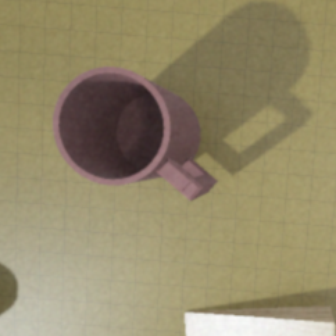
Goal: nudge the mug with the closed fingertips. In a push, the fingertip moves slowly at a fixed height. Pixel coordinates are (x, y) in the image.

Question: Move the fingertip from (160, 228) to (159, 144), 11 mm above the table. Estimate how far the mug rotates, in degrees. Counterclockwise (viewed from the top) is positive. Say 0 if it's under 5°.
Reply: 0
